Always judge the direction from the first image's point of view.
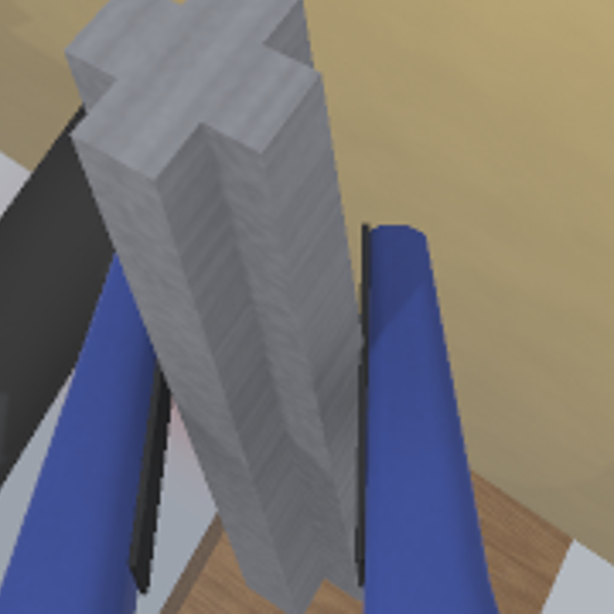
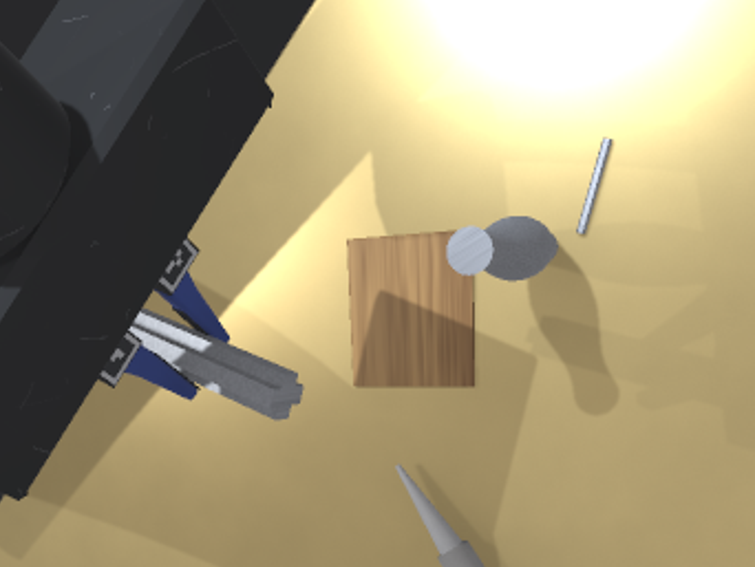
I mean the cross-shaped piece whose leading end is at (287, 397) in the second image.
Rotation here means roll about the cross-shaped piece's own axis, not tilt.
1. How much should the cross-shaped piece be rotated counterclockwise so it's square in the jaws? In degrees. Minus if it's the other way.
31
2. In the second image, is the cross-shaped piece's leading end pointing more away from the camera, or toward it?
Toward
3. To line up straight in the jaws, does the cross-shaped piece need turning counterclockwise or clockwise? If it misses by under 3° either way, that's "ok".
Counterclockwise
